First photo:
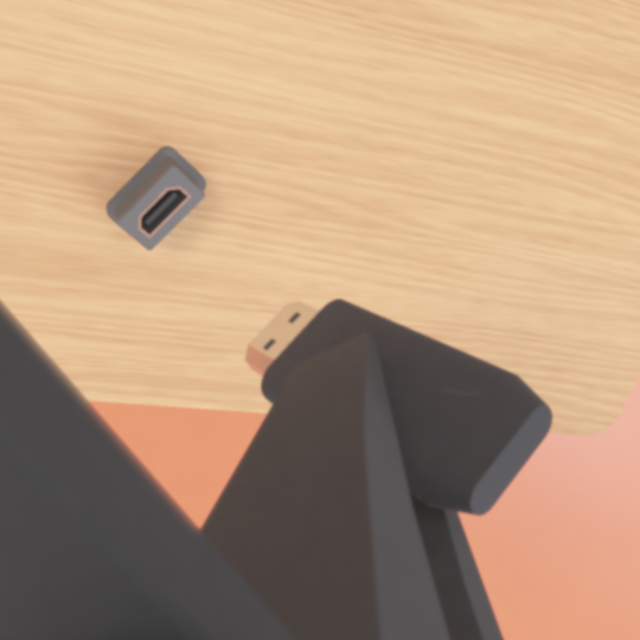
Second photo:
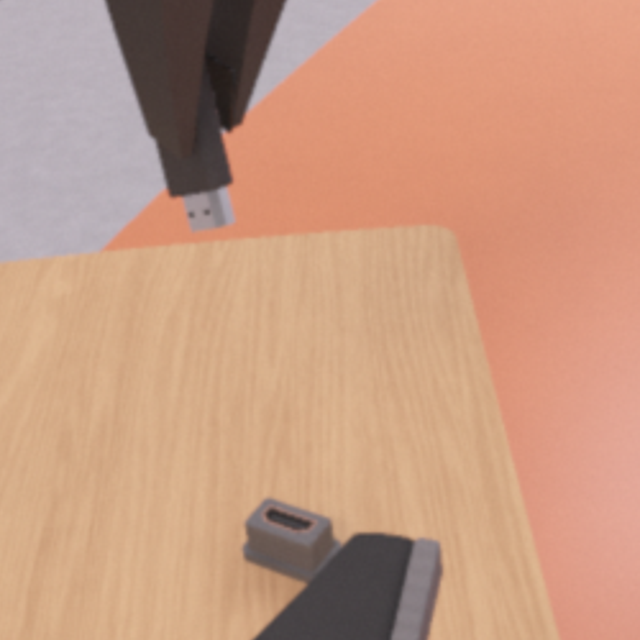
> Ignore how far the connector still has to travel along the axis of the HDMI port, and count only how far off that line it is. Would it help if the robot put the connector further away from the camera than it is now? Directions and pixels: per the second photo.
No
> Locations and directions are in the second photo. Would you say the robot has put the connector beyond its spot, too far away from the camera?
Yes
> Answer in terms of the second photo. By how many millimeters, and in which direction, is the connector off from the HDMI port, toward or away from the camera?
7.0 mm away from the camera
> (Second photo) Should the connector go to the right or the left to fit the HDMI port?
It should go to the right.
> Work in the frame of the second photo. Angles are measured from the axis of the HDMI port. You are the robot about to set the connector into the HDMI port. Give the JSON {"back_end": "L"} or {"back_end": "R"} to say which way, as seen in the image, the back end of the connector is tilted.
{"back_end": "L"}
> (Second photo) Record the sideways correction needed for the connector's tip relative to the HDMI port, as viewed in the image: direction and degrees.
Left, 7°
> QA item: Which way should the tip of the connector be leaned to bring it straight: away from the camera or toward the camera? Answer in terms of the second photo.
The tip should be leaned 21° away from the camera.
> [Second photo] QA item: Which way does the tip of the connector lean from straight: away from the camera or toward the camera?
The tip leans 21° toward the camera.
